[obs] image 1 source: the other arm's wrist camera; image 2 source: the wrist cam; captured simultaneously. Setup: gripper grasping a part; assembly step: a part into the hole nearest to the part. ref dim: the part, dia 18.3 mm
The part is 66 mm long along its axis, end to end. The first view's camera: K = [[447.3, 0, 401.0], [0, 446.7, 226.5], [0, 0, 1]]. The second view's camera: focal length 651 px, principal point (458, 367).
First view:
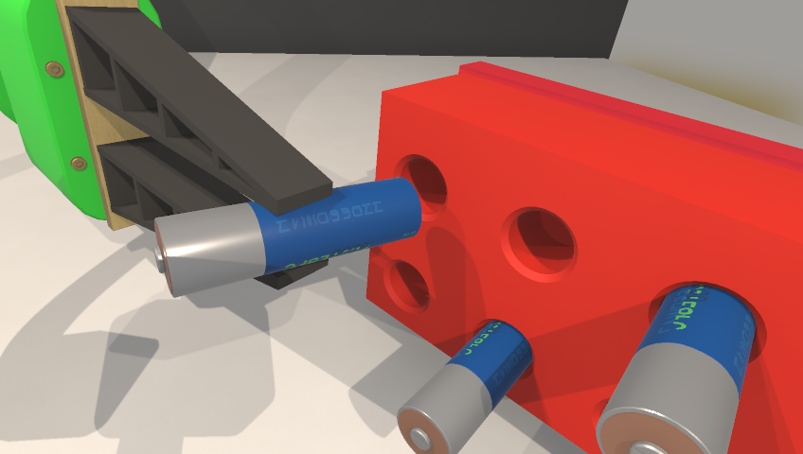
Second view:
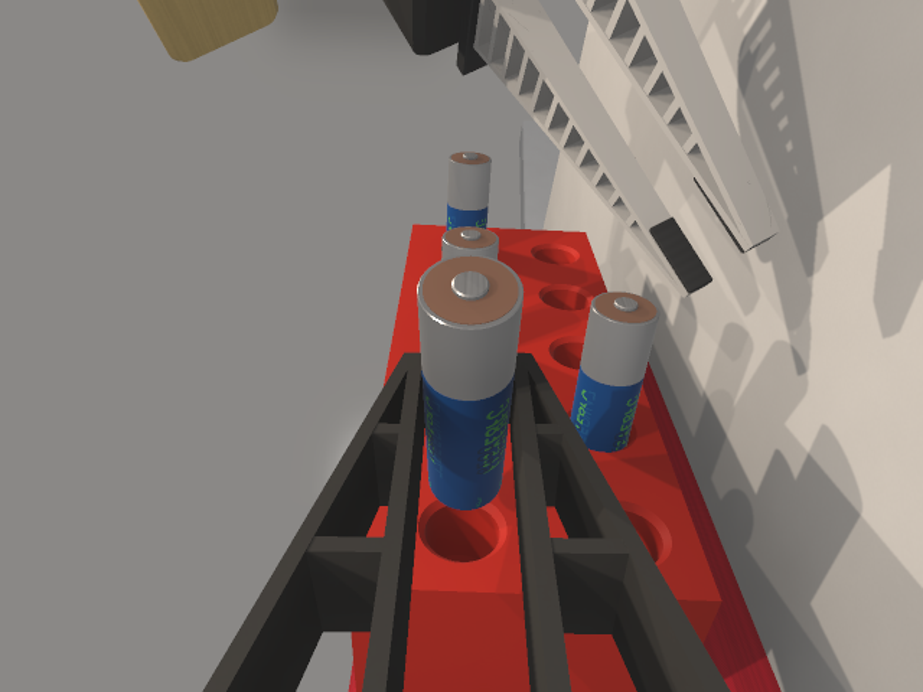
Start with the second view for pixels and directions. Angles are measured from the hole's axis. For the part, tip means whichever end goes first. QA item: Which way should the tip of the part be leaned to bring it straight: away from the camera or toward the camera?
The tip should be leaned 16° toward the camera.

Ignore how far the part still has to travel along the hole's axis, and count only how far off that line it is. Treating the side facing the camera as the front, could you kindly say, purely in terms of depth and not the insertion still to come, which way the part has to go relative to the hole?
Toward the front
